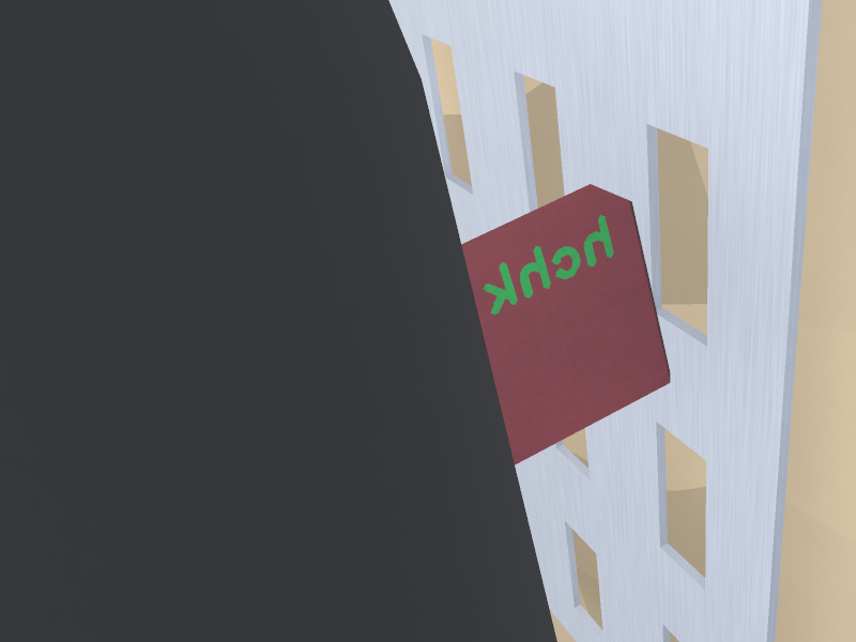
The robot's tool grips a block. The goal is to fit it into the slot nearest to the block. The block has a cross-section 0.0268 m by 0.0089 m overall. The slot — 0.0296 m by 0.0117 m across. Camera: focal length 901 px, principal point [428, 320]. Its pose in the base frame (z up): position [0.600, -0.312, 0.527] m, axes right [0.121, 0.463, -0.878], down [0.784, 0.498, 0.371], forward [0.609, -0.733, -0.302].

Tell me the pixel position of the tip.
[635, 282]
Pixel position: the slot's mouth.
[677, 238]
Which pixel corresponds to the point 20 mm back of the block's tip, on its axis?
[501, 350]
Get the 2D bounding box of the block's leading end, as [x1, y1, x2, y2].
[599, 188, 670, 373]
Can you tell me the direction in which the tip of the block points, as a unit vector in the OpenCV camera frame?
[0.88, -0.43, 0.19]
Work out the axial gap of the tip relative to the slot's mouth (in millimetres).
10 mm
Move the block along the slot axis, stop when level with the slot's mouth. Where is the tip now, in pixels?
[696, 256]
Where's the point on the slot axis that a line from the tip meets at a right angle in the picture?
[617, 264]
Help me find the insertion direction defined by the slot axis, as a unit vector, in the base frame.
[0.00, 0.00, -1.00]
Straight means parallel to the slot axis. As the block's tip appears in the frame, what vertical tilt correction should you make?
Tip tilted down
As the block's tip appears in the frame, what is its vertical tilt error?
Tip tilted up
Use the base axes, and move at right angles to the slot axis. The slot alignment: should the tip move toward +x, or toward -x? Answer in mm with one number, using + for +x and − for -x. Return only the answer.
-1
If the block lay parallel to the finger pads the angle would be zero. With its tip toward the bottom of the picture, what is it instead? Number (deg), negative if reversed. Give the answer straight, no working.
-4.5
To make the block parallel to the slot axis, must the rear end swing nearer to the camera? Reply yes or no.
yes
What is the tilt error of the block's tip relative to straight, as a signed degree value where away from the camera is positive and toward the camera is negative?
-6.7°
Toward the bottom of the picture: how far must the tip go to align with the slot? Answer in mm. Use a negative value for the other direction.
-3
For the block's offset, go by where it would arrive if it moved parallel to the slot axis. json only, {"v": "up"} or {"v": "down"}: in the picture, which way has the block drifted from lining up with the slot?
{"v": "down"}
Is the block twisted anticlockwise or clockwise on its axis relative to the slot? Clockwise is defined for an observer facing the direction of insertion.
anticlockwise
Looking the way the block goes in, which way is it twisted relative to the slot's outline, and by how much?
Counterclockwise, 7.5°
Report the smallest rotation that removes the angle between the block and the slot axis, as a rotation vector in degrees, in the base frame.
[-3, -6, 0]
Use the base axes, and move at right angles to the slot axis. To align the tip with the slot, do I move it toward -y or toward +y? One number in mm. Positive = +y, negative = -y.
-4
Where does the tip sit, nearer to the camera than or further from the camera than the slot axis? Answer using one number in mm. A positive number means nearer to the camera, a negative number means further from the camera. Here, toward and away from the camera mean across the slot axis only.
+2
